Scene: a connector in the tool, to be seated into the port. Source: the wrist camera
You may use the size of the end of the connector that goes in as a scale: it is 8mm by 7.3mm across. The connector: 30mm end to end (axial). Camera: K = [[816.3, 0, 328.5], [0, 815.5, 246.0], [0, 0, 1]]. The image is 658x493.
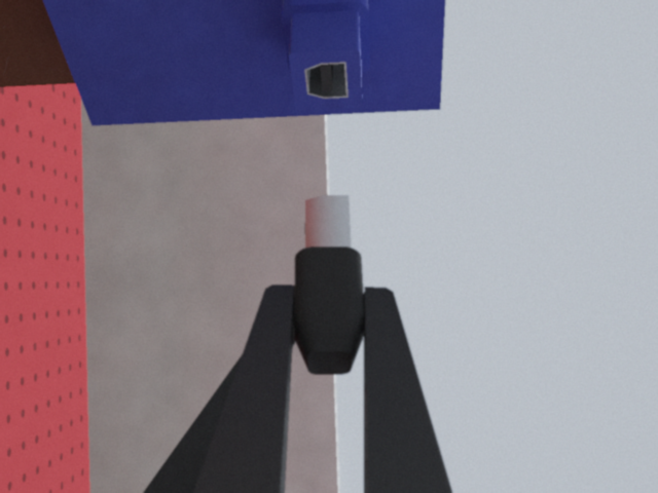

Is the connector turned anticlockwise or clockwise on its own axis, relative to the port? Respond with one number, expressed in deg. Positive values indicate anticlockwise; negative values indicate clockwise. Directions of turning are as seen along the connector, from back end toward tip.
-5
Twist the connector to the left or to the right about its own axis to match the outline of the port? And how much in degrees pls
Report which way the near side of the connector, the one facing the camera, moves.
left, 5°
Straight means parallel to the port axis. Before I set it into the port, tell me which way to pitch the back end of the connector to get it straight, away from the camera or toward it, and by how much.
Toward the camera by 2°
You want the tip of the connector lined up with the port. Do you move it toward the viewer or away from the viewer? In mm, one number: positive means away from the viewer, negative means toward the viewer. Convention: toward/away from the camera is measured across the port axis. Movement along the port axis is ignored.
3
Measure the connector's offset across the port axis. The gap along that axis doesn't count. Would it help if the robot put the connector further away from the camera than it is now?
Yes
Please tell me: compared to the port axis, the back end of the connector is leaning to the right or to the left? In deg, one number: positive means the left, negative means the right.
-1
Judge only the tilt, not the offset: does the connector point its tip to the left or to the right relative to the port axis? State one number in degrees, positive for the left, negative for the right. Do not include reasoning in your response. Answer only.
1
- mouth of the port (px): (326, 80)
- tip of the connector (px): (326, 209)
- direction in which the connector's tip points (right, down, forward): [-0.02, -0.79, 0.61]
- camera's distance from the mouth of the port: 16.8 cm
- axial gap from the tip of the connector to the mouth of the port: 37 mm
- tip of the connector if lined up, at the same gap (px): (324, 220)
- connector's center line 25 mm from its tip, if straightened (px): (325, 332)
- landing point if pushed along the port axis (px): (328, 70)
